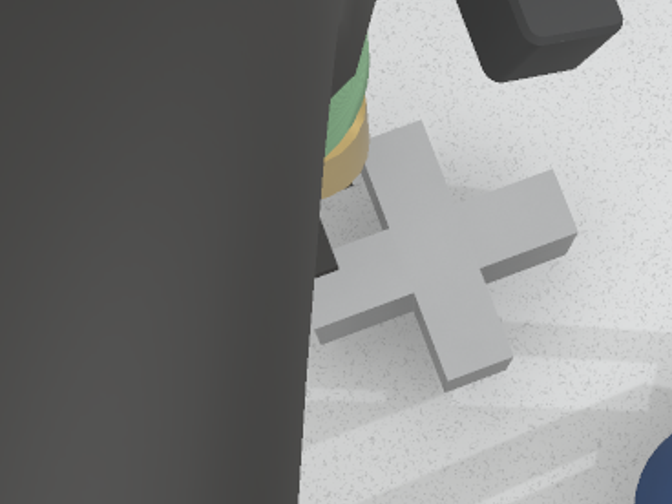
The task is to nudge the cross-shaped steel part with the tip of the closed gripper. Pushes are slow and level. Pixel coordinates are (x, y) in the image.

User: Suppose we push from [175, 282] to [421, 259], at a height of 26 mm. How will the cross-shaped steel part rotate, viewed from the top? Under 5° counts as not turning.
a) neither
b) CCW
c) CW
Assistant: a
